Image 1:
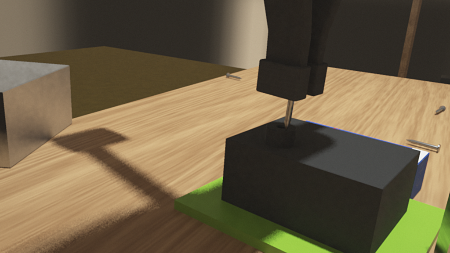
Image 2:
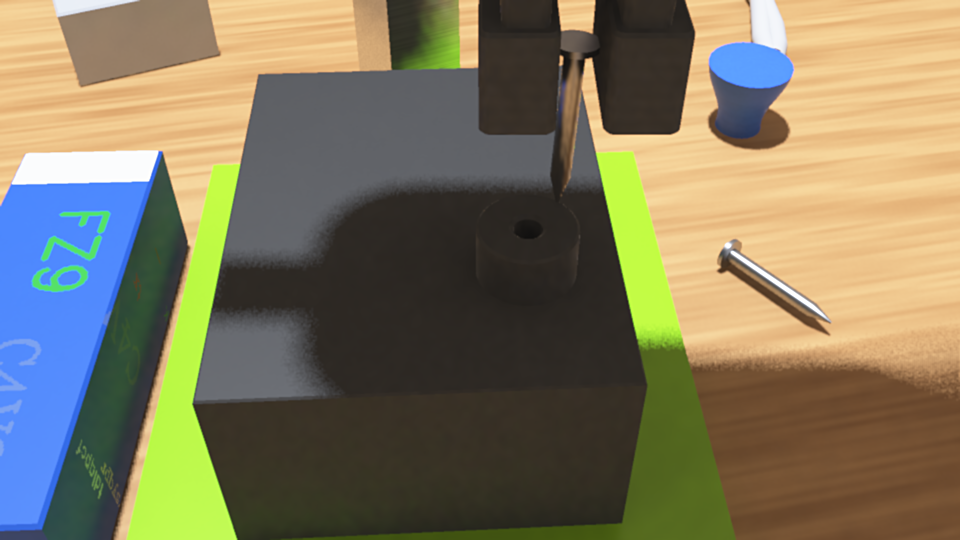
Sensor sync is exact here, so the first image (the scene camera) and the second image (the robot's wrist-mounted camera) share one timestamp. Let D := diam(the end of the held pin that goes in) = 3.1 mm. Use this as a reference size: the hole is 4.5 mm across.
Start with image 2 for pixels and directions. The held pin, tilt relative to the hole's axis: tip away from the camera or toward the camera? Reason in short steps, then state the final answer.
If it were straight, the held pin would be seen about 50° from end-on
It's seen about 55° from end-on
Its upper end leans 55 - 50 = 5° away from the camera, so its tip points toward the camera
Answer: toward
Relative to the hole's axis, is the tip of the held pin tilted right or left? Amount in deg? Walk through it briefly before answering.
Tip at (557, 201)
20 mm back along its center line: (571, 83)
If it were straight, that would be at (564, 90)
The difference has a component of 6.2 px right
At about 7.25 px/mm, that's 6.2 / 7.25 = 0.9 mm
Its upper end leans asin(0.9 / 20) = 3° that way, so its tip points left
Answer: left, 3°
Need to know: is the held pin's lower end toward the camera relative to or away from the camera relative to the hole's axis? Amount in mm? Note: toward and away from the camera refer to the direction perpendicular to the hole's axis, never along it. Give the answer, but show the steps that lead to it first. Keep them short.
Image 2: tip at (557, 201), hole at (528, 226)
Image 1: tip at (285, 131), hole at (281, 126)
Let g be the gap along the axis, d the offset away from image 2's camera, and s the offset to the right in image 2
s ≈ 4.1 mm
In image 2 it looks 4.0 mm out along the axis: 0.75 g + 0.66 d - 0.01 s = 4.0
In image 1 it looks -1.8 mm out along the axis: 0.96 g - 0.17 d - 0.24 s = -1.8
Solving: g = 0.2 mm, d = 5.9 mm
Answer: away, 5.9 mm
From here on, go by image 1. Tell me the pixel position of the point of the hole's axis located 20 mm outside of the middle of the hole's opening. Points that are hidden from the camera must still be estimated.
(286, 88)
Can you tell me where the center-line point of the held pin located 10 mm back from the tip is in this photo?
(289, 112)
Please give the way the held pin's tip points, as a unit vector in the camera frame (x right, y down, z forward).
[-0.10, 0.91, 0.40]
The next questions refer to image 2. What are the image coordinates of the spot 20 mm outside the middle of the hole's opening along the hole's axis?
(532, 114)
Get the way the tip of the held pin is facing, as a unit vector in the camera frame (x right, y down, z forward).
[-0.05, 0.77, 0.64]
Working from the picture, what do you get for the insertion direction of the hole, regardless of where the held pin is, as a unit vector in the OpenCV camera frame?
[0.00, 0.72, 0.70]
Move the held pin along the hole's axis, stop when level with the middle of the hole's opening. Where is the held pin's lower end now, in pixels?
(557, 202)
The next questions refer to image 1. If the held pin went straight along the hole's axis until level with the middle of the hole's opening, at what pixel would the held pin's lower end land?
(285, 131)
